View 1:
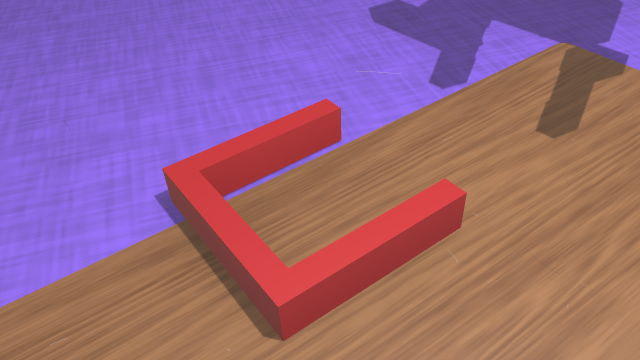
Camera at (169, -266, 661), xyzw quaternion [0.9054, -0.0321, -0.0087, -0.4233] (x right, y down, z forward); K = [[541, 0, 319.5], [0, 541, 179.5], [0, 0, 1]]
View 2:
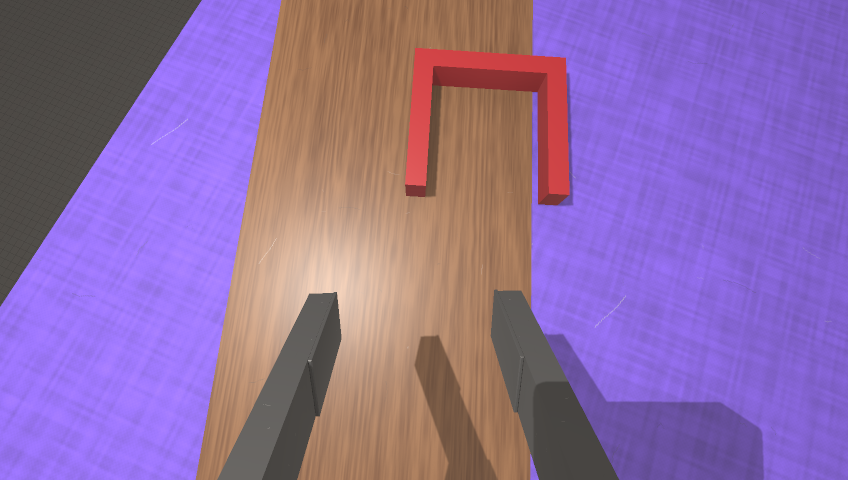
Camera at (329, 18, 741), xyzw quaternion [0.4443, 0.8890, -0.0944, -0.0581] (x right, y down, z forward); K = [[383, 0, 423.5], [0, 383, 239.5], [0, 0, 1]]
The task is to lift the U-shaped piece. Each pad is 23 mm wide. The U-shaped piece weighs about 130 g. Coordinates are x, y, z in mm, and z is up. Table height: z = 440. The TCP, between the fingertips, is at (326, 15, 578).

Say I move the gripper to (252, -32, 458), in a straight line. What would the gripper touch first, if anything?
Nothing
